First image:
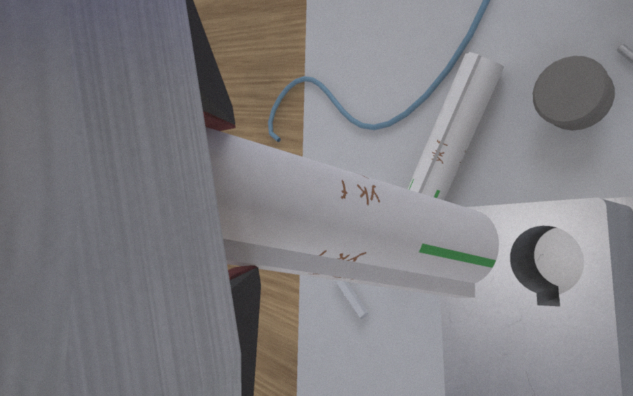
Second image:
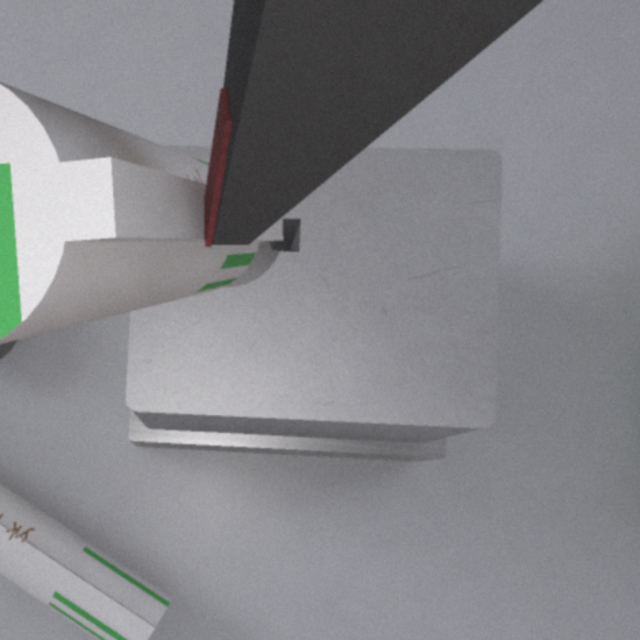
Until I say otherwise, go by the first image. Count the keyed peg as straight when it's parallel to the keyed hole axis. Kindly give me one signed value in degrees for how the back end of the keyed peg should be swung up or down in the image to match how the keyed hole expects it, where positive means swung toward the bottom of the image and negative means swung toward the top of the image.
+12°
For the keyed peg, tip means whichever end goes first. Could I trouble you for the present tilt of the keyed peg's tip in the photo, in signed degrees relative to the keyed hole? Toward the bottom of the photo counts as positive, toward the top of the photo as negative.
+12°
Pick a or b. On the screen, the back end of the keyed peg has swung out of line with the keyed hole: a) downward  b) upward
b
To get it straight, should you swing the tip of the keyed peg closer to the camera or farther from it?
farther
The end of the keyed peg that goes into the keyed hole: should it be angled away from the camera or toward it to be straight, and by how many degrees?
Away from the camera, 14°
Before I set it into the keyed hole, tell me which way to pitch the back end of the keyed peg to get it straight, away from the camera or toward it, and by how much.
Toward the camera by 14°
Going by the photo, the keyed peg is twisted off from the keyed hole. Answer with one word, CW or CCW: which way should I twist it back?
CW
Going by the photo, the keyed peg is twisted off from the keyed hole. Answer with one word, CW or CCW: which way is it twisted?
CCW
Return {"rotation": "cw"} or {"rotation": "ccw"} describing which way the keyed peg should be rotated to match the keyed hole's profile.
{"rotation": "cw"}
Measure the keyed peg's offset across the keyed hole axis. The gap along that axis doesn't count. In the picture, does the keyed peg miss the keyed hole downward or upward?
It misses upward in the picture.
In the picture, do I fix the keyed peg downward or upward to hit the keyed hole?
Fix it downward in the picture.
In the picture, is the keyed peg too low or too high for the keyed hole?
It's too high in the picture.
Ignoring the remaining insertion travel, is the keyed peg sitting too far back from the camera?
Yes.
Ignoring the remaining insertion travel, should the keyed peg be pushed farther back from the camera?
No.
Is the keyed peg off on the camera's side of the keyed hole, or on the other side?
the other side
